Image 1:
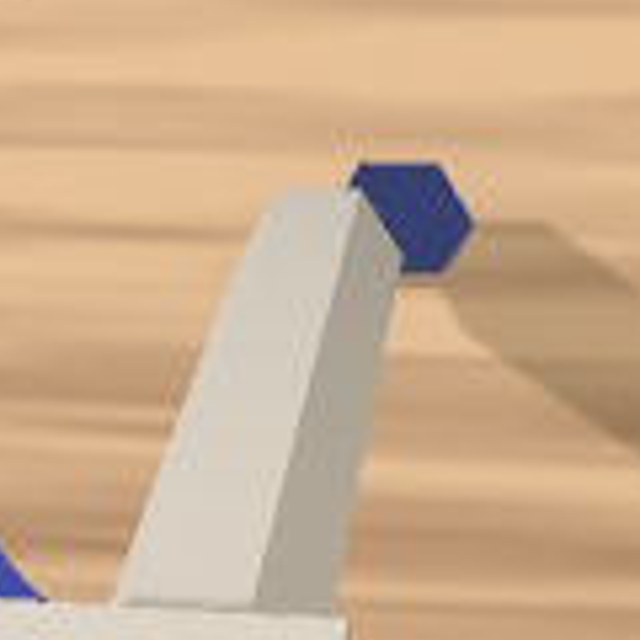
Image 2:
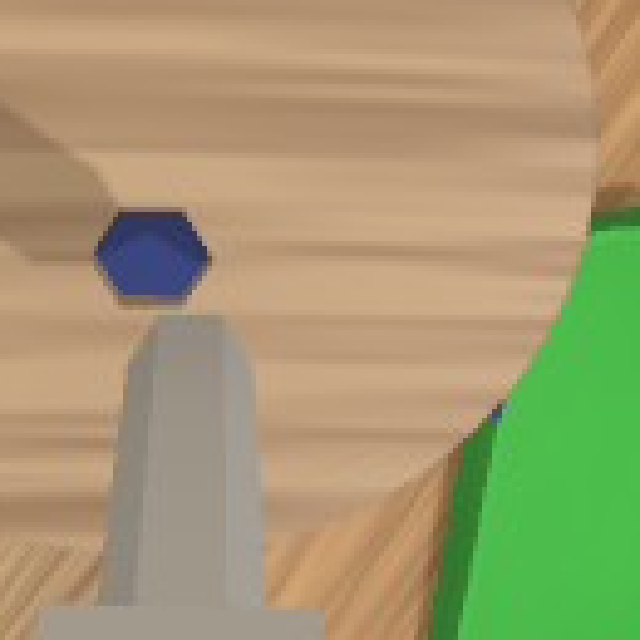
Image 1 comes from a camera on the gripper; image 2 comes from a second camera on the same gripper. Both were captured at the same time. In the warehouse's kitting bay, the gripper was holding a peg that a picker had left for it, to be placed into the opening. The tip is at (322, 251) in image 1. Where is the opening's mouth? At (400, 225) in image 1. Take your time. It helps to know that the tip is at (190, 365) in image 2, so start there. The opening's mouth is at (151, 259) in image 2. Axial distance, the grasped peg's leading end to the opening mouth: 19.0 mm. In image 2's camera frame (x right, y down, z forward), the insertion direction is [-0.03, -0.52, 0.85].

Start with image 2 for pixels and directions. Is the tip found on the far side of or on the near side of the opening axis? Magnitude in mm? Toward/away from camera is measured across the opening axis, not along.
4.6 mm to the far side
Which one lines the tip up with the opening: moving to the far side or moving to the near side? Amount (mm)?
4.6 mm to the near side
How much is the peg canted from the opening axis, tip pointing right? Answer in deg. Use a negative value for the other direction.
1
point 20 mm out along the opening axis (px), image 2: (146, 330)
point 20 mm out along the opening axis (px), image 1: (378, 308)
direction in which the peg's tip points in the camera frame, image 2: [-0.02, -0.47, 0.88]
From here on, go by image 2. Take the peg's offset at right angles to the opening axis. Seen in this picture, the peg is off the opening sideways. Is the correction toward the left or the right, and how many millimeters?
Toward the left, 5.0 mm
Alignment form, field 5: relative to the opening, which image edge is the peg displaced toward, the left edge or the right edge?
Right edge
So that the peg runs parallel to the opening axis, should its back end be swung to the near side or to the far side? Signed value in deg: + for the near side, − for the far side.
-3
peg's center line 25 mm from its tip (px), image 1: (281, 393)
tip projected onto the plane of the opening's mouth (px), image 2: (191, 295)
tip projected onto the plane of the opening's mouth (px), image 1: (349, 178)
